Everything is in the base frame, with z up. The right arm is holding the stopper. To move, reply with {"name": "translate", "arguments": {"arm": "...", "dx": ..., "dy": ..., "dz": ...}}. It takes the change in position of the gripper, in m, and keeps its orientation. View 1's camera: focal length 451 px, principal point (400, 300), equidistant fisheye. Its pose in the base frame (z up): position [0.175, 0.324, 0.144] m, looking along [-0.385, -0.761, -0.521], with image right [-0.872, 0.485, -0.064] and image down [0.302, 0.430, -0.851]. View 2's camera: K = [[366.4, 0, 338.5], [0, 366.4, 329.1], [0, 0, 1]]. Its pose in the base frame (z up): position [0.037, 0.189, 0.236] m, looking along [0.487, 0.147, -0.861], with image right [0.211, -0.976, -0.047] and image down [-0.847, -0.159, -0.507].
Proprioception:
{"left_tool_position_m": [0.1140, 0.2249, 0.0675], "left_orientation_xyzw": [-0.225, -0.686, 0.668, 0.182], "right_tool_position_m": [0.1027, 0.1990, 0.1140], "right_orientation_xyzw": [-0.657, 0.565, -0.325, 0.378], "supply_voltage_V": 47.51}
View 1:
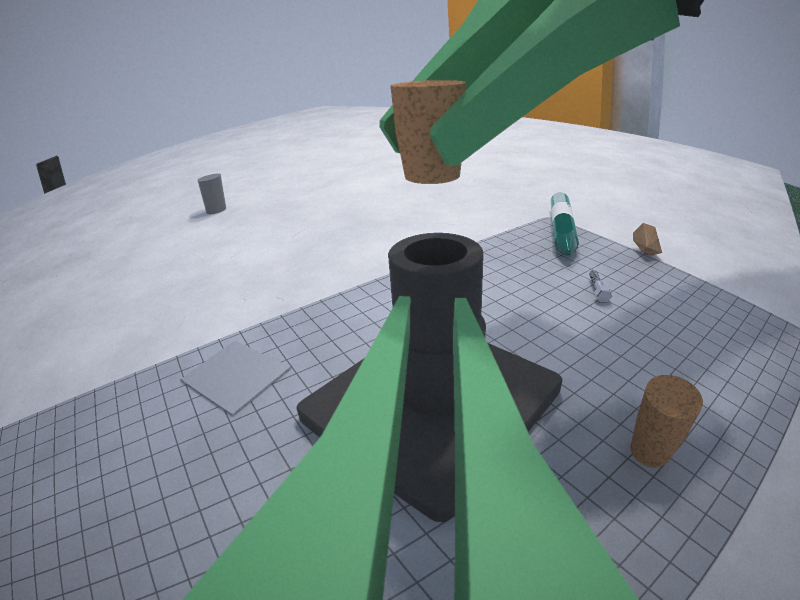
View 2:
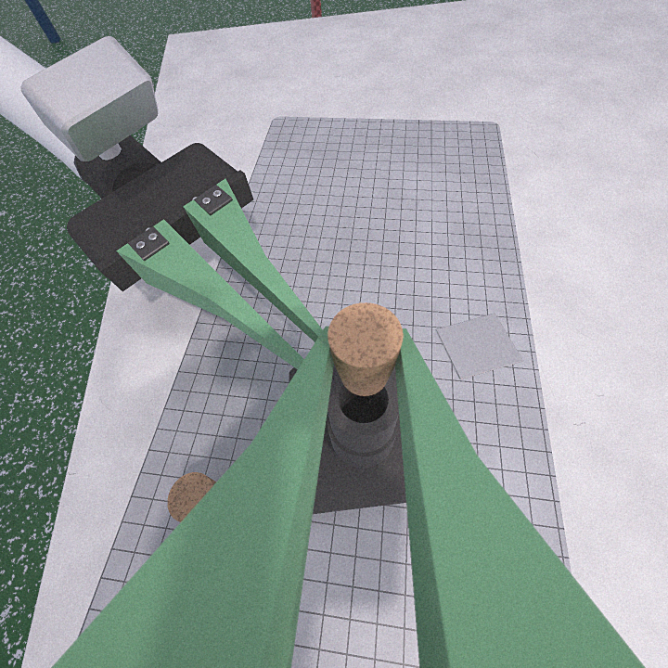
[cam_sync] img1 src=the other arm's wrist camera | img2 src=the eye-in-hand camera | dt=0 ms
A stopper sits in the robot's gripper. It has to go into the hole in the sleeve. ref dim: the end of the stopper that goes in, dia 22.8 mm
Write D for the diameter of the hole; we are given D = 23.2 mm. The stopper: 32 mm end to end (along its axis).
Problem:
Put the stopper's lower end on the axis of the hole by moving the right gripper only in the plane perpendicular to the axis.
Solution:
{"name": "translate", "arguments": {"arm": "right", "dx": -0.0001, "dy": 0.0001, "dz": 0.0000}}

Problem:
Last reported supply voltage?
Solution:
47.51 V
